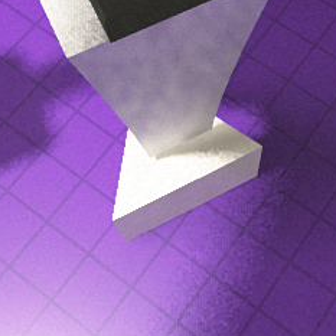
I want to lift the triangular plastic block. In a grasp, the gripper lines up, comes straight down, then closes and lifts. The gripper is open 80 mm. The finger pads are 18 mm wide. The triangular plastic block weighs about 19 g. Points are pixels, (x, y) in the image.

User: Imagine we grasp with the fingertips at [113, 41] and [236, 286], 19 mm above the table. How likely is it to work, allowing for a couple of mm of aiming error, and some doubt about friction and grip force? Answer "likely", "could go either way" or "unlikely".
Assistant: likely
